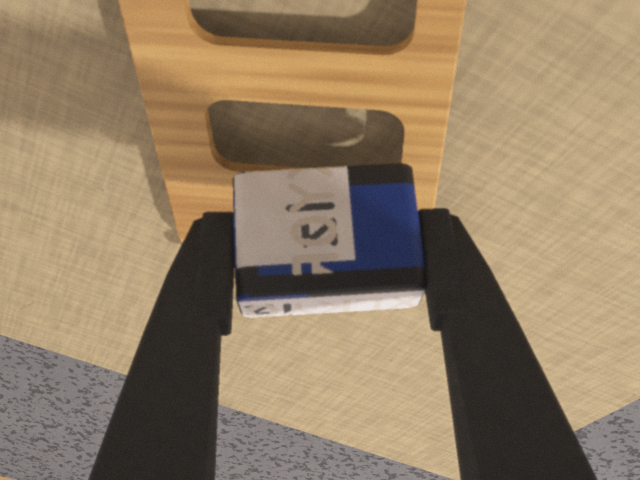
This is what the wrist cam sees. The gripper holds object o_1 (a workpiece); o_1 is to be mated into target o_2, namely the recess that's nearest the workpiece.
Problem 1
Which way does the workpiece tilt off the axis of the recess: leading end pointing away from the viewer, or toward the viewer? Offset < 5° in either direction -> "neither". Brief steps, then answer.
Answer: If it were straight, the workpiece would be seen about 47° from end-on
It's seen about 65° from end-on
Its rear end leans 65 - 47 = 18° away from the viewer, so its leading end points toward the viewer
So: toward
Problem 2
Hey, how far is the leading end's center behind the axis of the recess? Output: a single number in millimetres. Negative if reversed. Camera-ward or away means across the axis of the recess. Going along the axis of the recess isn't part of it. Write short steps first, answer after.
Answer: Leading end at (322, 182), recess at (304, 142)
Gap along the axis ≈ 10.1 mm
Pushed straight in, it lands at (327, 151)
Its miss has a component of 4.0 px away from the viewer
Scale that way ≈ 3.14 px/mm
Offset = 4.0 / 3.14 = 1.3 mm
So: 1.3
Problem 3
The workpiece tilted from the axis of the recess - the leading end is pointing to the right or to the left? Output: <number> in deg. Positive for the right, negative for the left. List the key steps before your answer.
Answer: Leading end at (322, 182)
20 mm back along its center line: (328, 267)
If it were straight, that would be at (311, 252)
The difference has a component of 20.8 px to the right
At about 4.77 px/mm, that's 20.8 / 4.77 = 4.4 mm
Its rear end leans asin(4.4 / 20) = 13° that way, so its leading end points to the left
So: -13
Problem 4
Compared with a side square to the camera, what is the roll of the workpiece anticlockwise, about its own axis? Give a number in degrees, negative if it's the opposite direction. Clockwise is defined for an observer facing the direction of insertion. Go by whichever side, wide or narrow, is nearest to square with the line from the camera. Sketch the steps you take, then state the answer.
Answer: Across its leading end, its midline runs from (237, 187) to (406, 177)
Square to the camera, that would run from (237, 188) to (407, 176)
So it's rolled about 2° clockwise
So: -2
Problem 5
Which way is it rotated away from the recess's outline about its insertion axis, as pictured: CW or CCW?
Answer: CW
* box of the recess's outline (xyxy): [201, 98, 406, 184]
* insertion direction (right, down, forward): [0.12, -0.77, 0.63]
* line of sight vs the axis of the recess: 44°
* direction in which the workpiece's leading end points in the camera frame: [-0.07, -0.93, 0.35]
